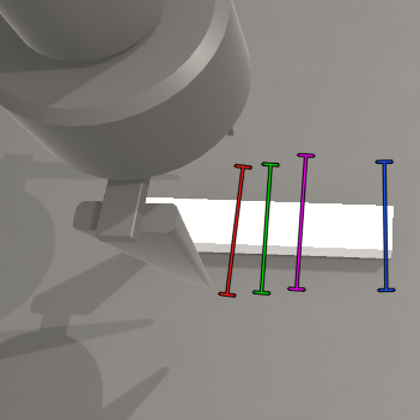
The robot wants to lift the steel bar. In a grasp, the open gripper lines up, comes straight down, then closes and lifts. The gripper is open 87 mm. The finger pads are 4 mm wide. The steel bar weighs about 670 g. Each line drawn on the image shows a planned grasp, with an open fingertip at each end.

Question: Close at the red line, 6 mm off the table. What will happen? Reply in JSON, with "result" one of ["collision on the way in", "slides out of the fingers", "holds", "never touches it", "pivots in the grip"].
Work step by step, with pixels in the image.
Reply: Open fingertips: (227, 294) and (243, 166)
Way in: clear.
The fingers overlap it by 12 mm from their tips.
Width at the pads: 28 mm
Once gripped, the pads press on it head-on.
Weight: about 670 g
Center of mass: (265, 228), 20 mm horizontally from the middle of where it's gripped
The pads can hold that.
Answer: {"result": "holds"}
